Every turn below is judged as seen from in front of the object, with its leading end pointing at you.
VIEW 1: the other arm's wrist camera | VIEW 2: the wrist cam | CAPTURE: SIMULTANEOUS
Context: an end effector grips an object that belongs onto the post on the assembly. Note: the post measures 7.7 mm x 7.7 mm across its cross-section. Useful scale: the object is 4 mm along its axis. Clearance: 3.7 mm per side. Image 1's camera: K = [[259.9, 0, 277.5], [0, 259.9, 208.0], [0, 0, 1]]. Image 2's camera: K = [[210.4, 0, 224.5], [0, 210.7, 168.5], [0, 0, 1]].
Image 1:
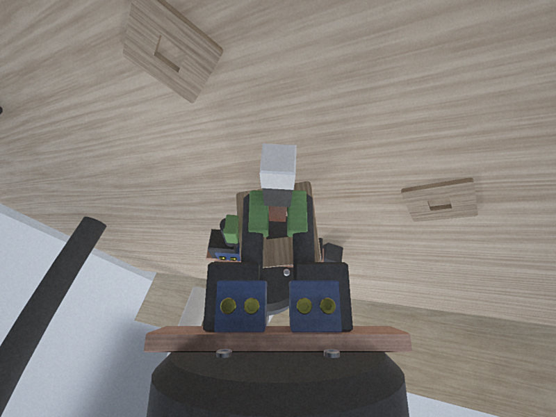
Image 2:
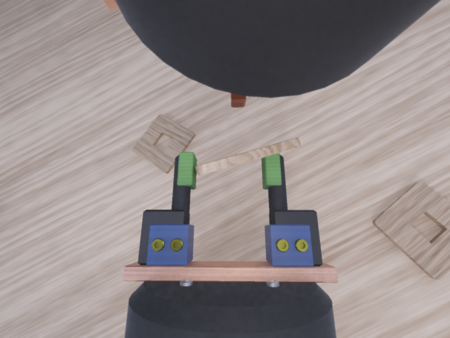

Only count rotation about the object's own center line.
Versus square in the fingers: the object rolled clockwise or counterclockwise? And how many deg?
counterclockwise, 11 degrees
